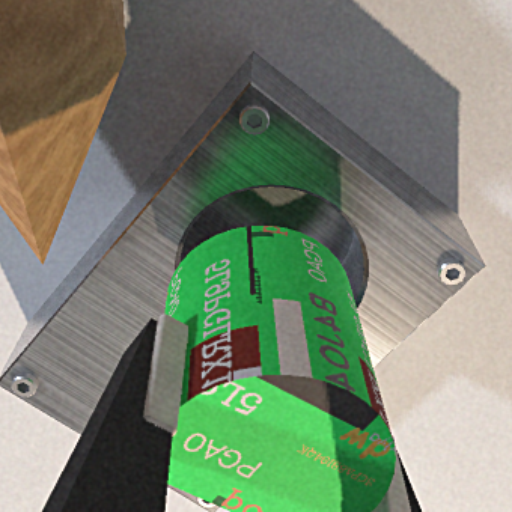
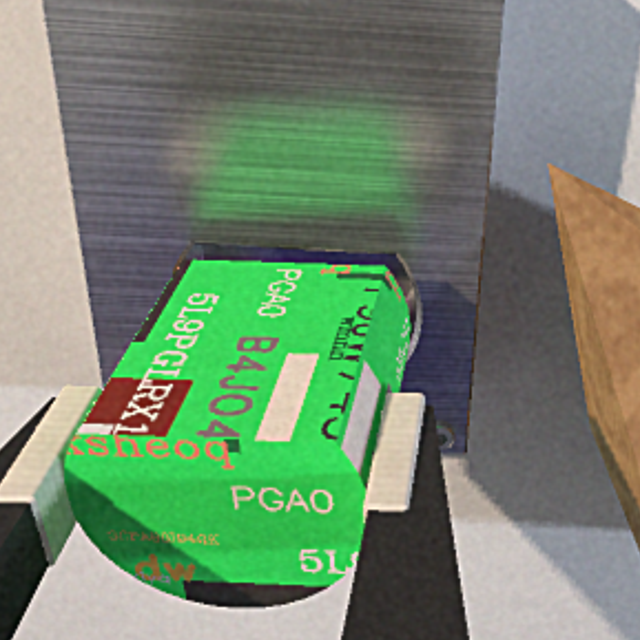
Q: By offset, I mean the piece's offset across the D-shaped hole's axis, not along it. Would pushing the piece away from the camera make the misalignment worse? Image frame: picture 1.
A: Yes
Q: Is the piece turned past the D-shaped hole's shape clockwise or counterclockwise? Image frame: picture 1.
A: counterclockwise
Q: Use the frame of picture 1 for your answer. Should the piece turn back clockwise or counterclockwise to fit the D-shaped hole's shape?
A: clockwise
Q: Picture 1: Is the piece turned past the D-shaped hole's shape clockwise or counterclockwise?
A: counterclockwise
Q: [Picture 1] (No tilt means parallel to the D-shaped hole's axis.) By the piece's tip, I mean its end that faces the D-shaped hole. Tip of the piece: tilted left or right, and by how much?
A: Left by 4°
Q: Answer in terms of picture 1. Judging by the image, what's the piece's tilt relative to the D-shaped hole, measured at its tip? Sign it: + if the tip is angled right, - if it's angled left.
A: -4°
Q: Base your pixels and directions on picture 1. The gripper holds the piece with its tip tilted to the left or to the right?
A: The tip is tilted to the left.
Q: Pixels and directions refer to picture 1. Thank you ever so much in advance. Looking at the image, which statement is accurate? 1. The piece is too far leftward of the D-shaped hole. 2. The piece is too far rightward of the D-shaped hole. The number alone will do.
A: 1
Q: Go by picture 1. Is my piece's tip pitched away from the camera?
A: No.
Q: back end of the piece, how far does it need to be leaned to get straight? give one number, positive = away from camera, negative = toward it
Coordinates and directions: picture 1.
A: -3°
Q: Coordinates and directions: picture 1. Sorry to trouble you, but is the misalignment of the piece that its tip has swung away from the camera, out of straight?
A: No
